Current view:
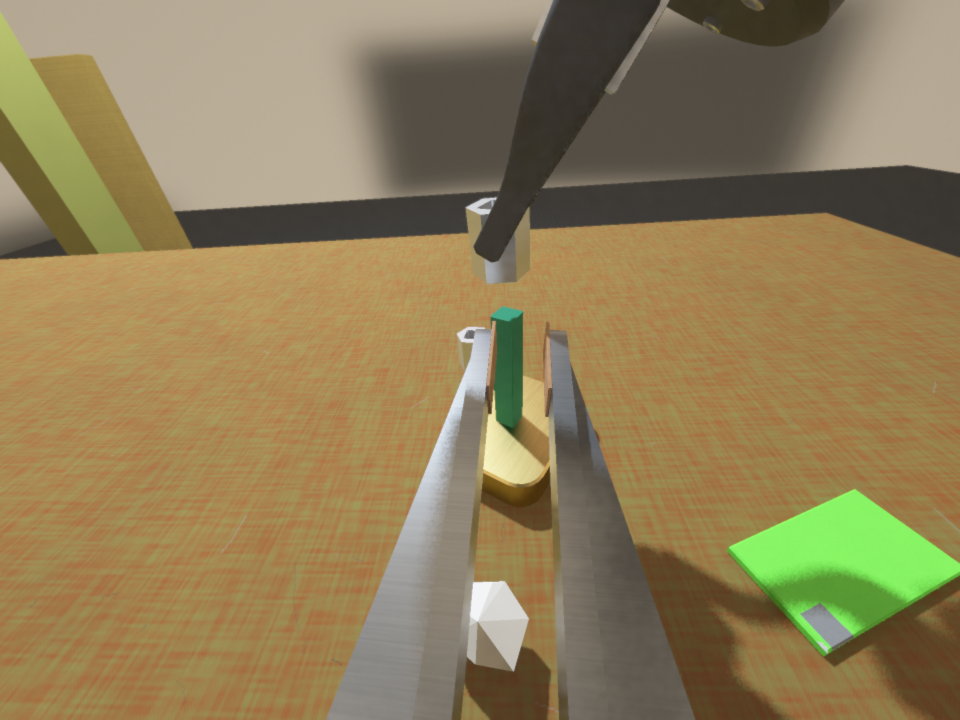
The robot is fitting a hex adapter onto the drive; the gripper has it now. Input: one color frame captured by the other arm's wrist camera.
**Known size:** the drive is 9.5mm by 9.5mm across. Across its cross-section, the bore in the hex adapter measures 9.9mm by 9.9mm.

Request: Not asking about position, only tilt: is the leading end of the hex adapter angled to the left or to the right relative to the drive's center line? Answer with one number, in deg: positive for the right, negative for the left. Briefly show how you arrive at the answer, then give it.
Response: Leading end at (501,272)
10 mm back along its center line: (499,244)
If it were straight, that would be at (500,244)
The difference has a component of 0.9 px to the left
At about 2.98 px/mm, that's 0.9 / 2.98 = 0.3 mm
Its back end leans asin(0.3 / 10) = 2° that way, so its leading end points to the right
Answer: 2

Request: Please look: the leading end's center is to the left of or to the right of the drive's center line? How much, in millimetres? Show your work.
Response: Leading end at (501,272), drive at (506,313)
Gap along the axis ≈ 16.5 mm
Pushed straight on, it lands at (502,313)
Its miss has a component of 4.0 px to the left
Scale that way ≈ 2.65 px/mm
Offset = 4.0 / 2.65 = 1.5 mm
Answer: Left, 1.5 mm

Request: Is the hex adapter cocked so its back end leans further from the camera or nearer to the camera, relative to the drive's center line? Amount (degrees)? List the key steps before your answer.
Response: If it were straight, the hex adapter would be seen about 68° from end-on
It's seen about 66° from end-on
Its back end leans 68 - 66 = 2° nearer to the camera, so its leading end points further from the camera
Answer: Nearer, 2°
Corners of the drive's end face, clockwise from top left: (489,316), (502,306), (523,311), (511,322)
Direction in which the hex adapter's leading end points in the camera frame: [0.09, 0.79, 0.61]
